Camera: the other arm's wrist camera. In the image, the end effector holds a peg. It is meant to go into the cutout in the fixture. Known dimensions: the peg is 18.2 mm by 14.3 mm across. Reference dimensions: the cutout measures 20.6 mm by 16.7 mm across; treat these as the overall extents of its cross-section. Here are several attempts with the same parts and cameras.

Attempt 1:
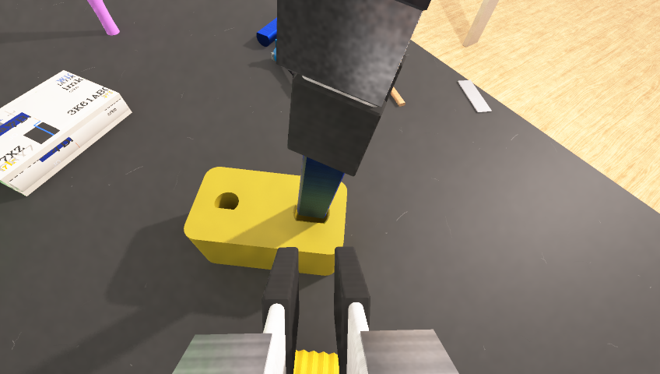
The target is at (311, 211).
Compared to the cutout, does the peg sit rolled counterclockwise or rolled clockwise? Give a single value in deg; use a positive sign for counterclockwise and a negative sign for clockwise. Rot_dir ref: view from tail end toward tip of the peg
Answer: 0
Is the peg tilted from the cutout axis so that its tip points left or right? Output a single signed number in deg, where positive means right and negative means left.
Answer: -4
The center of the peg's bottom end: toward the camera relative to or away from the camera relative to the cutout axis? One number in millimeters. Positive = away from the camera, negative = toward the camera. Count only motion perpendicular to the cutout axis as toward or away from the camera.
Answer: 0.0
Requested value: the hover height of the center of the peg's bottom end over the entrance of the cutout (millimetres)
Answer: 4.3 mm

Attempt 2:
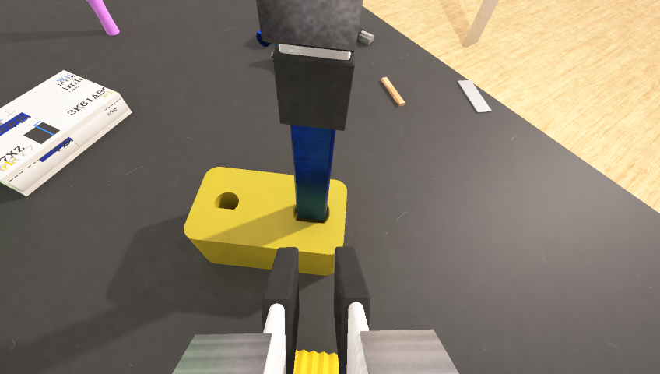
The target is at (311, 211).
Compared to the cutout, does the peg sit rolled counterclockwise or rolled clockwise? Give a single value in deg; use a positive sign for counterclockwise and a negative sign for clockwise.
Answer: 0
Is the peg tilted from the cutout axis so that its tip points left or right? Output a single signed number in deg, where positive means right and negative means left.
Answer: 0
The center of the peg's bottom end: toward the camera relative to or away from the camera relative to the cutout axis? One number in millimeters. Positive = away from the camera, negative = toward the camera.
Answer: 0.0
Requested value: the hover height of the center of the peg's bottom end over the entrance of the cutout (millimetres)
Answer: 0.1 mm

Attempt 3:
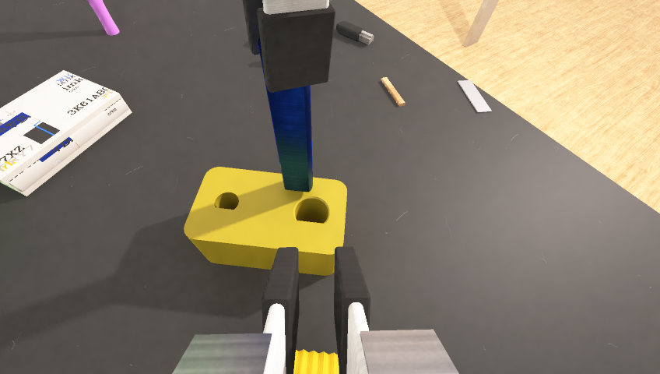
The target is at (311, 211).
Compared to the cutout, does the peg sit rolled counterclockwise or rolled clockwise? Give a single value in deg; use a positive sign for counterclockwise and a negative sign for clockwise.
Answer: 0
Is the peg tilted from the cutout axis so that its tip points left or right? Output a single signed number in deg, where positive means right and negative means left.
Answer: 2
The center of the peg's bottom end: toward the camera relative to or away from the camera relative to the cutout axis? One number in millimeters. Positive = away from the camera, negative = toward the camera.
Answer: 17.5
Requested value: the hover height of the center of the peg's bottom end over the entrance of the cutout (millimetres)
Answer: 4.5 mm

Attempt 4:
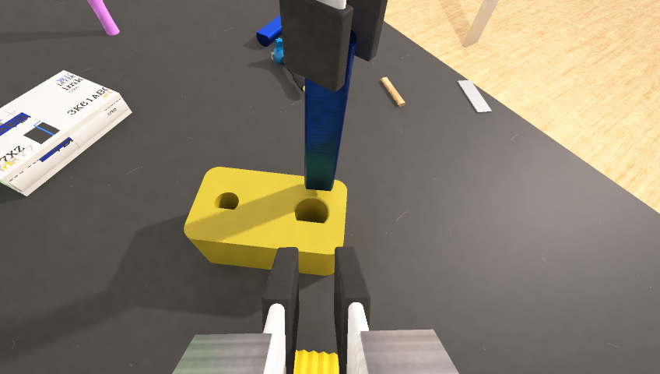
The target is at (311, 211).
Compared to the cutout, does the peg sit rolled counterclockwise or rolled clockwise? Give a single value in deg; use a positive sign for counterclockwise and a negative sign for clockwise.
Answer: 2
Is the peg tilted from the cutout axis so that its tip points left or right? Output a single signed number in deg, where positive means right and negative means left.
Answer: -1
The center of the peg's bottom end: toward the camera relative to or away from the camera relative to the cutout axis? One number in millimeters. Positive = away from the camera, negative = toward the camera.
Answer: 15.9
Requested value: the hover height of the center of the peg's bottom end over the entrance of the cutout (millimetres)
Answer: 8.0 mm

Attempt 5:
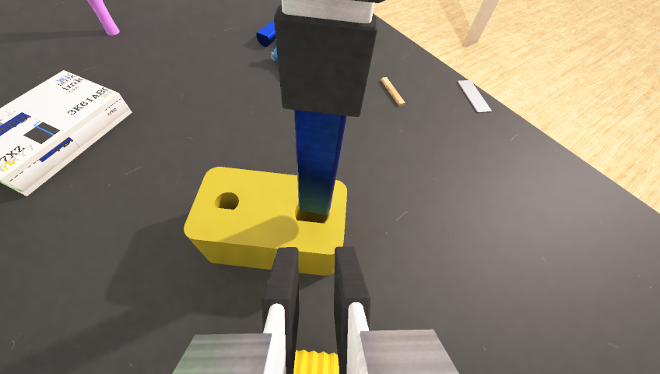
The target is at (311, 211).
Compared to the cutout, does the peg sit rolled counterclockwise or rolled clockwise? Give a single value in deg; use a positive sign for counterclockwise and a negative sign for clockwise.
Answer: -5
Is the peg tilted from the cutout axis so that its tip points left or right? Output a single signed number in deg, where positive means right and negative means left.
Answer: -1
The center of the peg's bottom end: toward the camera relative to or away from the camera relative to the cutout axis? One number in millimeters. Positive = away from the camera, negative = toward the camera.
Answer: -2.8
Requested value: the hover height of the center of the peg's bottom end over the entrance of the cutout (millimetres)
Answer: 14.4 mm

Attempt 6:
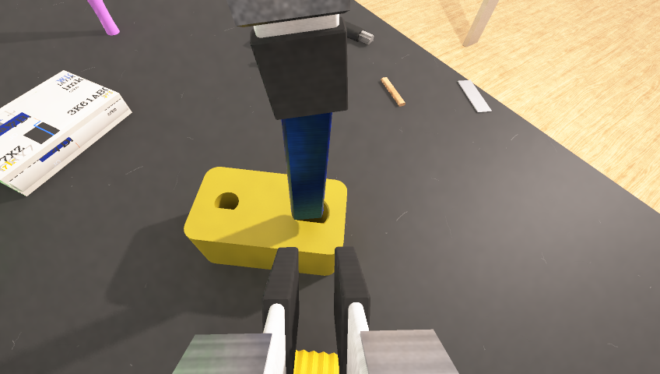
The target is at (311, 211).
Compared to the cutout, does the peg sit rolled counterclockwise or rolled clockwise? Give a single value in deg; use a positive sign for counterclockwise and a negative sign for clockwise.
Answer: 12
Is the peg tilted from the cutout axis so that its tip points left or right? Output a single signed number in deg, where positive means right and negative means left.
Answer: 0
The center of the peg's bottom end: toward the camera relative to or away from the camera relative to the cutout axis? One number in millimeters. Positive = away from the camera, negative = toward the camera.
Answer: -4.9
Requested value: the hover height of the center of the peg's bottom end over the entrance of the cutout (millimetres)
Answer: 10.7 mm
